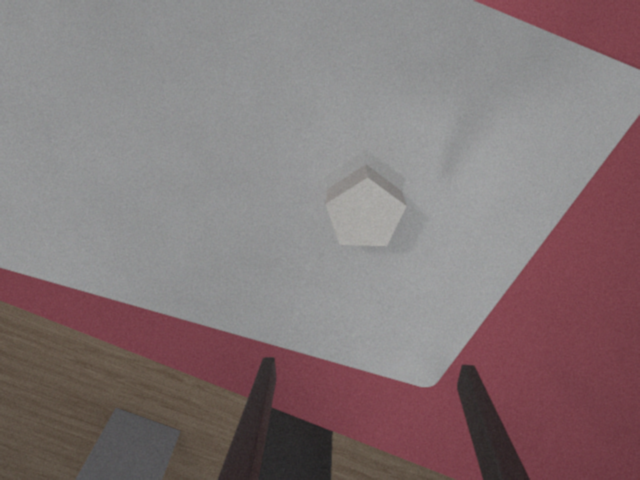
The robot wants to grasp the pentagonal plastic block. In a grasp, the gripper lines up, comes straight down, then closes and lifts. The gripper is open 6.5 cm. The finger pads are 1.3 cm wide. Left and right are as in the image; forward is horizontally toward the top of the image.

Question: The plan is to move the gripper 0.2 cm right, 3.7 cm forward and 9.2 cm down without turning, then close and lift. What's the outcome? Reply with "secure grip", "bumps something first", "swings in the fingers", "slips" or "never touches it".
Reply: slips

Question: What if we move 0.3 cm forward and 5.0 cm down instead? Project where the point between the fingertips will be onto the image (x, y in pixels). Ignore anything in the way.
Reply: (362, 279)

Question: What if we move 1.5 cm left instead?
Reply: (325, 369)

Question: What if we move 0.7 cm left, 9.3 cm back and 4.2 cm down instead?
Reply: (341, 423)

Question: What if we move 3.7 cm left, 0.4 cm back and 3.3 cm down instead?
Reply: (277, 313)

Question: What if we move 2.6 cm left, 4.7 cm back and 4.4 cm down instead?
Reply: (306, 364)

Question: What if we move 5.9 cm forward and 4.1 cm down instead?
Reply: (371, 171)

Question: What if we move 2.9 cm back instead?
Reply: (361, 422)

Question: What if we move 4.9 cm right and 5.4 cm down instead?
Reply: (466, 283)
